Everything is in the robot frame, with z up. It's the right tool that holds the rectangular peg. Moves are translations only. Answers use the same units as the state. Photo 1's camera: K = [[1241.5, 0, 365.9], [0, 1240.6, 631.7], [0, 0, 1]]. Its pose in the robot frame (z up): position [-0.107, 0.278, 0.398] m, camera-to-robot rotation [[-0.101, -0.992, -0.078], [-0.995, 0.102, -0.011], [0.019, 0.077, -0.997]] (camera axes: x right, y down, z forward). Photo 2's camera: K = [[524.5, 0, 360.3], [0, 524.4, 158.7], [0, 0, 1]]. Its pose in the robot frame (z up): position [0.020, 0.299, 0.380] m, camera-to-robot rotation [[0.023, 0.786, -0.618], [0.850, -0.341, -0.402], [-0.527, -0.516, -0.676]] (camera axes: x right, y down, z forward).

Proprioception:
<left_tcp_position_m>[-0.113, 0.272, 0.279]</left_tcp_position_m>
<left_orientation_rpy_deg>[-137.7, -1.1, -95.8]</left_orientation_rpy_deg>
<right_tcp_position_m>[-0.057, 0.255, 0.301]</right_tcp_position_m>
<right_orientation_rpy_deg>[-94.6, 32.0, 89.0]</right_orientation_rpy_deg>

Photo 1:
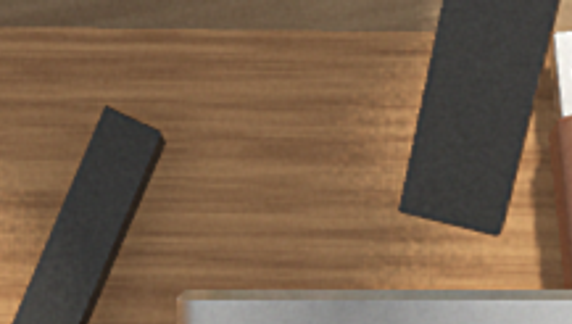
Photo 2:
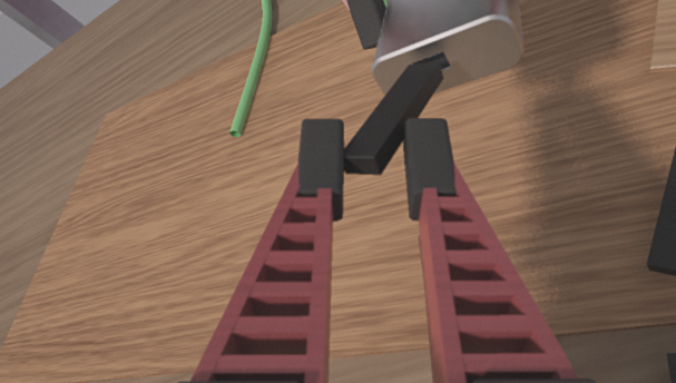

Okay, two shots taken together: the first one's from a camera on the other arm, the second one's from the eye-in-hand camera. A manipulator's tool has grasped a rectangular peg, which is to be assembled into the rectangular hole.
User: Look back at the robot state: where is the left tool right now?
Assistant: [-0.113, 0.272, 0.279]
